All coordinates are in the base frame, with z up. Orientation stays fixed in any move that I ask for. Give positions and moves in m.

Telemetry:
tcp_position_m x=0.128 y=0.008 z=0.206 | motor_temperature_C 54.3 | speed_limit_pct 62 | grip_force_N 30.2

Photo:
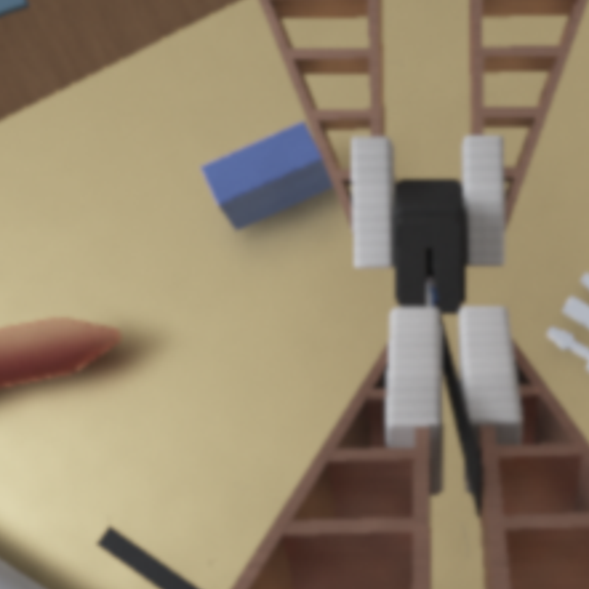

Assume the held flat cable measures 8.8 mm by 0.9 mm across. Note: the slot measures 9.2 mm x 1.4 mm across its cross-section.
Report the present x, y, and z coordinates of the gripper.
x=0.128 y=0.008 z=0.206
